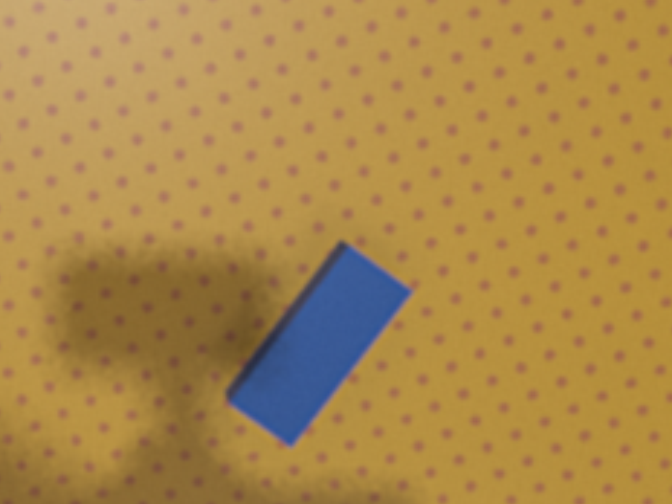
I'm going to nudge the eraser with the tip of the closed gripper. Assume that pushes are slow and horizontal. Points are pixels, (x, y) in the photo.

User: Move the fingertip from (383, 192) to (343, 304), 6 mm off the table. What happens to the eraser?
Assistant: It slides along with almost no turn.
